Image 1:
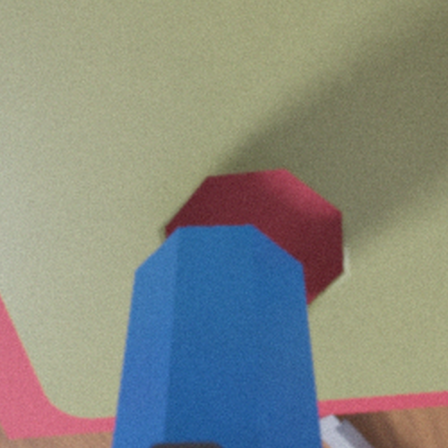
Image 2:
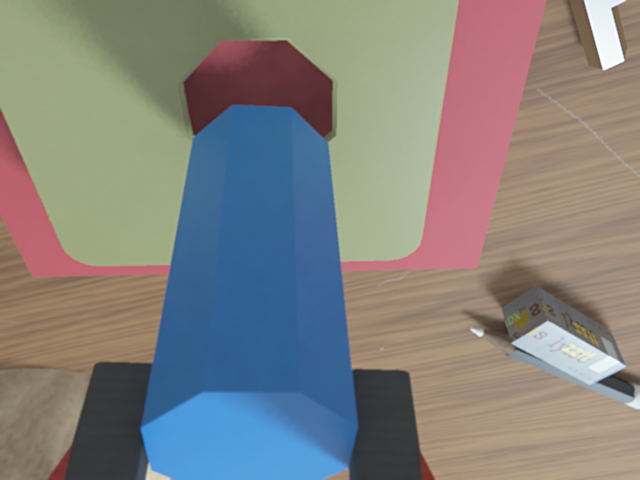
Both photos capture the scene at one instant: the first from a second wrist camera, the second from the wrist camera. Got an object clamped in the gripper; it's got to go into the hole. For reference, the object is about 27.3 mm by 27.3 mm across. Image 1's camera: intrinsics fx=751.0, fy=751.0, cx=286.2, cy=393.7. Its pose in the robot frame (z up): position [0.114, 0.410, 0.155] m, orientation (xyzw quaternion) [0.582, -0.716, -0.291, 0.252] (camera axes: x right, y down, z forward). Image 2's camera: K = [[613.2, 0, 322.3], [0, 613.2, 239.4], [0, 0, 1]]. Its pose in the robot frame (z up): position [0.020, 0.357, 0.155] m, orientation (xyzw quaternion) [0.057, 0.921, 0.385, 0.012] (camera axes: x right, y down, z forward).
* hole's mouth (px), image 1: [256, 254]
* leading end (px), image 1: [221, 294]
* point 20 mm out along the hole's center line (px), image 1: [255, 326]
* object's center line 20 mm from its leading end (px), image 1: [220, 379]
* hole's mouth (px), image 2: [259, 110]
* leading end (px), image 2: [261, 163]
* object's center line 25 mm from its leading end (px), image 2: [258, 246]
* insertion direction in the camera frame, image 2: [-0.02, -0.71, 0.70]
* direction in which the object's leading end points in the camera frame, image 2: [-0.05, -0.69, 0.72]
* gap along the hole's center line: 10.6 mm
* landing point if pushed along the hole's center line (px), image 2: [263, 133]
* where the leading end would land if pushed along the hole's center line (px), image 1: [223, 258]

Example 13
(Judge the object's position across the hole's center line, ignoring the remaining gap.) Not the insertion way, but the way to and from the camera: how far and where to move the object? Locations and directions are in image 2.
5.9 mm closer to the camera

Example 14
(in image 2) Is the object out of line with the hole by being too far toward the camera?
No

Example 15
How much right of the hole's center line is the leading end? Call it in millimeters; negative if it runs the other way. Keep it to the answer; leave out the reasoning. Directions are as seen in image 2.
1.2

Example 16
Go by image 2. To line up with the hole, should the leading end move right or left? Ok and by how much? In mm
1.2 mm left

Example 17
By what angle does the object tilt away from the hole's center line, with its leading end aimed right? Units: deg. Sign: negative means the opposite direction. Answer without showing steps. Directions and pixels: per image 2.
-1

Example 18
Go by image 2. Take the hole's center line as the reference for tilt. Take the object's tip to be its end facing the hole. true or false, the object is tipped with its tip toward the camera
false

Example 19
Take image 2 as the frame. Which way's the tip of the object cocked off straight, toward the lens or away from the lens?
Away
